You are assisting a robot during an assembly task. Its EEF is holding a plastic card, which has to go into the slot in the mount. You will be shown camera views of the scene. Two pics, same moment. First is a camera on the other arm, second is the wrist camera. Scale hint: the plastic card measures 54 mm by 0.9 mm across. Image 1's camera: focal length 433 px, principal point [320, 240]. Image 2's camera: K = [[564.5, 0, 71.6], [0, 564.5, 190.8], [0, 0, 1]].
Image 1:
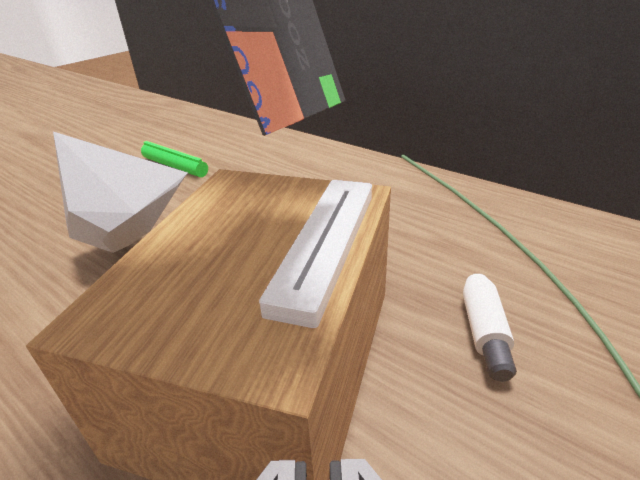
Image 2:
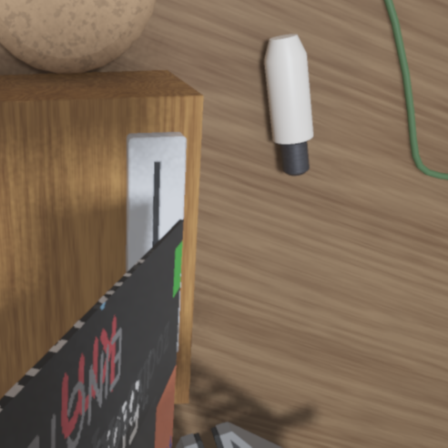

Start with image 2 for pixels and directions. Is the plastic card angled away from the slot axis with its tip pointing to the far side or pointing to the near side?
far side

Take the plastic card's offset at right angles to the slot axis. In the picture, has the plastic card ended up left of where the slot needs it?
Yes

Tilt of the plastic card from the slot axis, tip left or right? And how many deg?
right, 17 degrees

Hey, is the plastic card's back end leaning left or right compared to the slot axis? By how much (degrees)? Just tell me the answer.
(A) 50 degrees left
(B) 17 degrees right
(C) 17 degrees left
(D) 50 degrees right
C

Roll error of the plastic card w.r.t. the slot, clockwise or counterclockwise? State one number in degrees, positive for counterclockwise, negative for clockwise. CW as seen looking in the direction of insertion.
-1

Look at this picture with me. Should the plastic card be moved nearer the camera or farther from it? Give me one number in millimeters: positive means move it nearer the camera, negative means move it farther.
+2.1 mm

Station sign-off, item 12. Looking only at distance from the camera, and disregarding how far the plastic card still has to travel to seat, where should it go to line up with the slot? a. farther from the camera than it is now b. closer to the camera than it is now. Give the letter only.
b
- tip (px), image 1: [312, 114]
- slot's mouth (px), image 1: [325, 231]
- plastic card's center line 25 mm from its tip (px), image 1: [276, 12]
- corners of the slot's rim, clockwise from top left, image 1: [344, 190], [349, 190], [299, 288], [292, 287]
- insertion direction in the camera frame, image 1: [0.04, 0.82, 0.57]
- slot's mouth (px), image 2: [155, 253]
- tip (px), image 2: [175, 335]
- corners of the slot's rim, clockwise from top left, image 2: [154, 163], [160, 163], [156, 334], [150, 334]
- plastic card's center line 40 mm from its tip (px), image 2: [128, 428]
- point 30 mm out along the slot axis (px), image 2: [175, 308]
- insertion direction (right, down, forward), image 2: [-0.02, -0.33, 0.94]
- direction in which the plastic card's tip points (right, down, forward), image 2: [0.36, -0.14, 0.92]
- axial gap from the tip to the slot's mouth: 37.5 mm
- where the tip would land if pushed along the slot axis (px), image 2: [151, 262]
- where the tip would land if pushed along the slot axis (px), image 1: [319, 235]

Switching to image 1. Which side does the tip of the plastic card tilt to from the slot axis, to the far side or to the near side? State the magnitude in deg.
near side, 18 degrees

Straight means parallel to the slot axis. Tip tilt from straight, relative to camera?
18° toward the camera.
